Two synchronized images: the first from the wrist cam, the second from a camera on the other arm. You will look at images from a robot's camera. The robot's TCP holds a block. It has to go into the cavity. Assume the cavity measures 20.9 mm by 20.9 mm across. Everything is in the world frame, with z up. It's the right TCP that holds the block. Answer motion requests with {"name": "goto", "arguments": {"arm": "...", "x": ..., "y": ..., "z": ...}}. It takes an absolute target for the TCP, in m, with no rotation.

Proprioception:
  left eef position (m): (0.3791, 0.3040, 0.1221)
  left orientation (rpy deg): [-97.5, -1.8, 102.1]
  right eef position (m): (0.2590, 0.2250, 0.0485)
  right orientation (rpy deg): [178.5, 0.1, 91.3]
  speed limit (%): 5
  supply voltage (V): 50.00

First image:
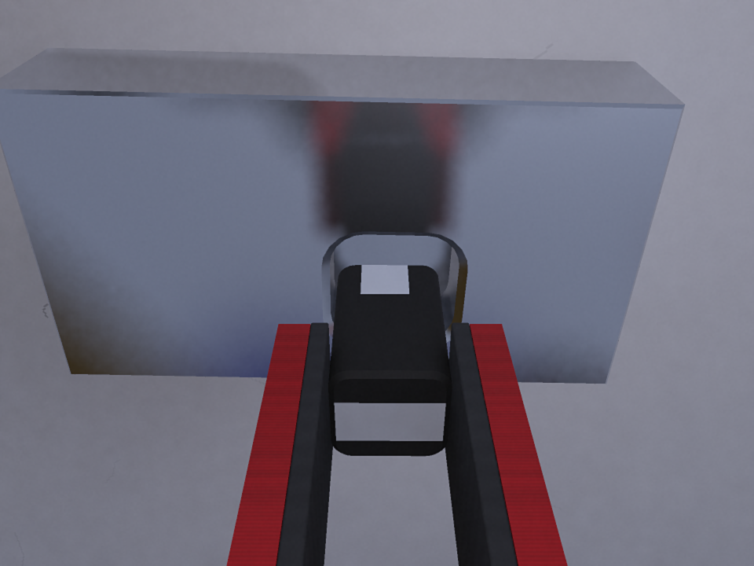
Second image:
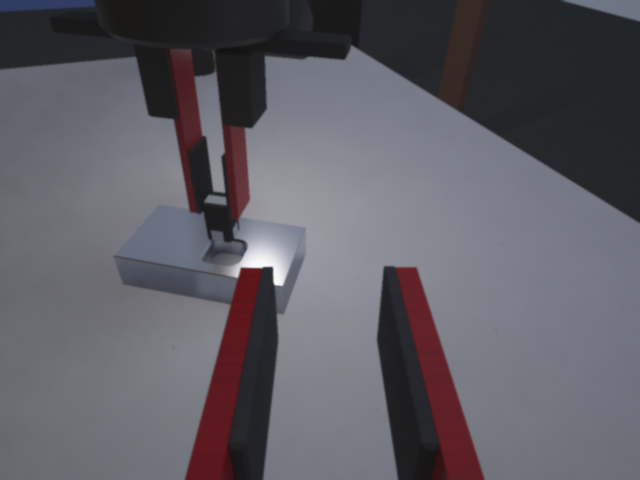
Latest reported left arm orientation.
[-97.5, -1.8, 102.1]

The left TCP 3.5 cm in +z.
{"name": "goto", "arguments": {"arm": "left", "x": 0.3791, "y": 0.3040, "z": 0.1571}}
